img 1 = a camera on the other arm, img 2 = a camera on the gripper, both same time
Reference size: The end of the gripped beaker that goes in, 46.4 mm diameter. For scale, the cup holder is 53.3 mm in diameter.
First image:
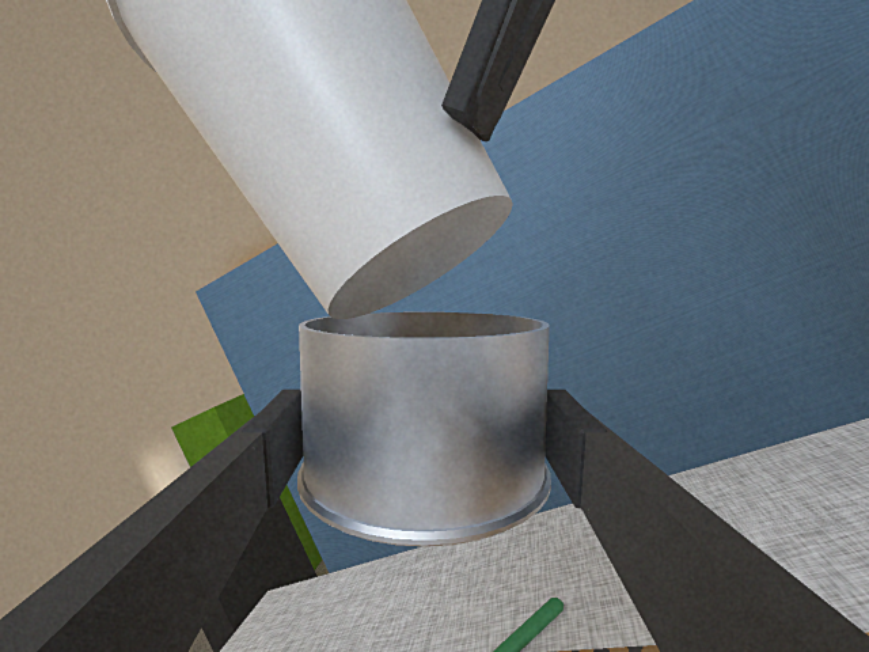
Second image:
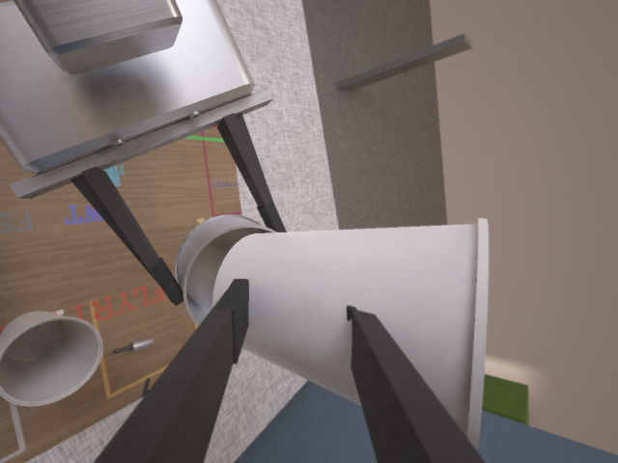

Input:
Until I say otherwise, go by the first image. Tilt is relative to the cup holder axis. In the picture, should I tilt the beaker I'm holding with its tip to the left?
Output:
Yes
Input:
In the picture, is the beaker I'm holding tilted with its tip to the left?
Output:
No
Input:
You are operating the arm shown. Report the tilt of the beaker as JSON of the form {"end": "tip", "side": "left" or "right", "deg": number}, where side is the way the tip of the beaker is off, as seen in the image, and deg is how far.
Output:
{"end": "tip", "side": "right", "deg": 30.9}
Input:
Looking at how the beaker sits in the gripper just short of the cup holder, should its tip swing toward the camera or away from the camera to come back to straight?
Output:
Its tip should swing 14.4° away from the camera.
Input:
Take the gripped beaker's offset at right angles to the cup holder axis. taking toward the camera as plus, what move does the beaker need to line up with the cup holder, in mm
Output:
-2 mm
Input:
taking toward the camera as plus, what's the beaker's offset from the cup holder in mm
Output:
+2 mm
